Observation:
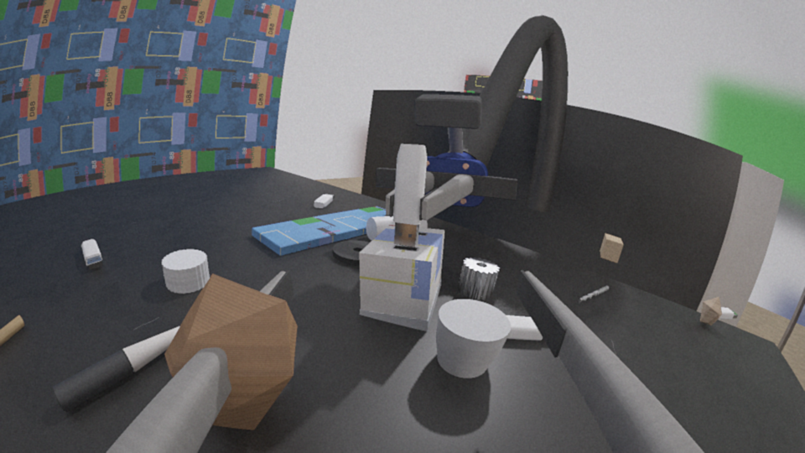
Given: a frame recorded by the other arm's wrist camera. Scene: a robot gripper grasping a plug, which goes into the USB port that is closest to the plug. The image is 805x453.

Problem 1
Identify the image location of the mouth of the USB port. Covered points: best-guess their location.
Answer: [405, 248]
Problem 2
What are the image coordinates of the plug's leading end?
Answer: [405, 244]
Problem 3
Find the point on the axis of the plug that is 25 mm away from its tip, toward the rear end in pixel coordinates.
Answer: [409, 197]
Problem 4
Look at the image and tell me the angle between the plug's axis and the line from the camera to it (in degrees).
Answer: 75.0
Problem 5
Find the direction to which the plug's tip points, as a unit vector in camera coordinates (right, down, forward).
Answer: [-0.07, 0.97, 0.23]
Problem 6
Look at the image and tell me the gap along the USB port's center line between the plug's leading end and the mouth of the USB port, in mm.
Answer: 1
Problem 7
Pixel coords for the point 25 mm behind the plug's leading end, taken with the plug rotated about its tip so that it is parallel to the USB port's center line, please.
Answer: [407, 197]
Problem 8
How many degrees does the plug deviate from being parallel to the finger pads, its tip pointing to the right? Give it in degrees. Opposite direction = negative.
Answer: -0.7
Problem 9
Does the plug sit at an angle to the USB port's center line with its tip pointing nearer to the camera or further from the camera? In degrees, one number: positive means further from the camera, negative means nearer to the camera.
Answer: -4.3
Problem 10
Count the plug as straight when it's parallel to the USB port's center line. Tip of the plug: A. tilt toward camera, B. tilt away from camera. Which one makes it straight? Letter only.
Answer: B
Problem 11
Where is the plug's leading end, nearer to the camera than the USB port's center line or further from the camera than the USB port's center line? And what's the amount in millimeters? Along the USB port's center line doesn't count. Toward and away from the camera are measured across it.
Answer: 1 mm further
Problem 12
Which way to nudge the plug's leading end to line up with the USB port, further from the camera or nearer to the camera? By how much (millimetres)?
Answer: 1 mm nearer
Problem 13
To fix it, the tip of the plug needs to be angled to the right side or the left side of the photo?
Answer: It needs to be angled to the right side.
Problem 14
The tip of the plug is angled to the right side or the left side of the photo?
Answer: It is angled to the left side.
